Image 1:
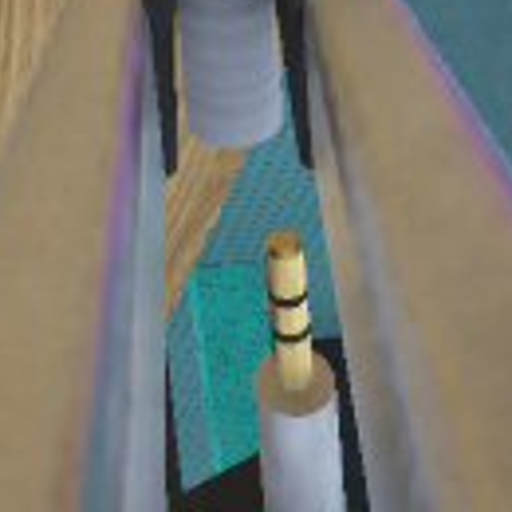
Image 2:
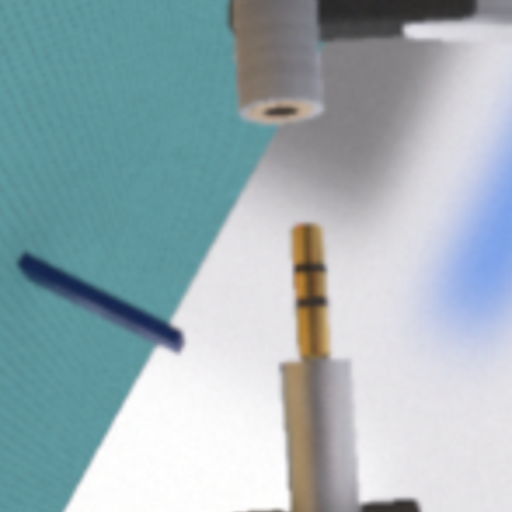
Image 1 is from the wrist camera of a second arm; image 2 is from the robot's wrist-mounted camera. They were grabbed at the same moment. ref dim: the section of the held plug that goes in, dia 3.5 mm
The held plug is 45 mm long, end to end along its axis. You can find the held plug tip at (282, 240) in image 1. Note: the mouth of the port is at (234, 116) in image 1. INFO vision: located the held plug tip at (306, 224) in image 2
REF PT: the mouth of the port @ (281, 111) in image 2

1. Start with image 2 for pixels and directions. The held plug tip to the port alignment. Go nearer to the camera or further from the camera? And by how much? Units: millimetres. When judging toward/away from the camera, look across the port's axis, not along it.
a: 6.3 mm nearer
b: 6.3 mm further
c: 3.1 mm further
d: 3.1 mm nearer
d
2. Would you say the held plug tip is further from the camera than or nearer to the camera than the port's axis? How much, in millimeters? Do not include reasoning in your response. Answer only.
3.1 mm further
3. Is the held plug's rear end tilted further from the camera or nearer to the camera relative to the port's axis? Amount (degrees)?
0 deg
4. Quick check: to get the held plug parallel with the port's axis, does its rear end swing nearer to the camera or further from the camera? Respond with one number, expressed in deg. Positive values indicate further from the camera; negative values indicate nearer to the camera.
0
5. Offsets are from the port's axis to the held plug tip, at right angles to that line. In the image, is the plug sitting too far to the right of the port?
Yes
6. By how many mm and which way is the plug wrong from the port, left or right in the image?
1.9 mm right
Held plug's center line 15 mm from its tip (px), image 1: (295, 390)
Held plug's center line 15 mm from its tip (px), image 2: (315, 370)
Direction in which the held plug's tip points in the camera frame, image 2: [-0.05, -0.99, 0.13]
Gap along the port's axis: 11.3 mm
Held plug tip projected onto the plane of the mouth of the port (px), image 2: (299, 118)
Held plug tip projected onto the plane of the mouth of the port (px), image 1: (273, 123)
